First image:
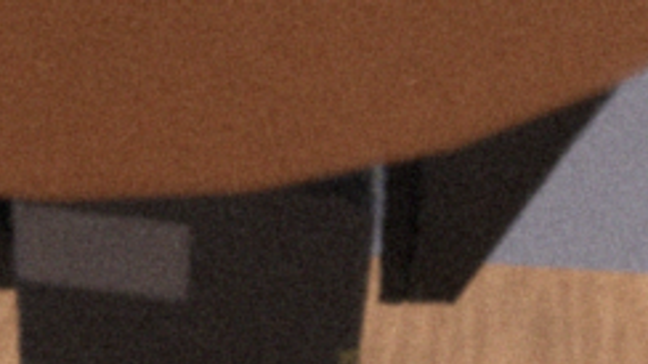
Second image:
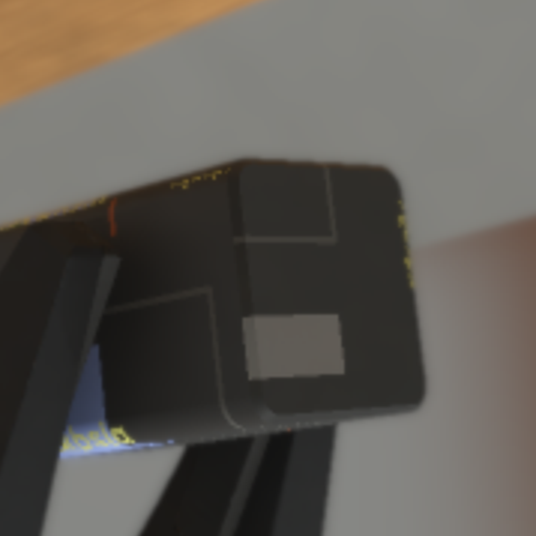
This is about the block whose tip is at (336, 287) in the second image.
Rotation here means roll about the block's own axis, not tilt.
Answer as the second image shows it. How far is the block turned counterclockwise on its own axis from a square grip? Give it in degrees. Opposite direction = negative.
4
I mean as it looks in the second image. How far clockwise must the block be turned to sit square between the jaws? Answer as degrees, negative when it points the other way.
4
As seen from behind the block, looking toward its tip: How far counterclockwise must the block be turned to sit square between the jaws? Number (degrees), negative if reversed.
4
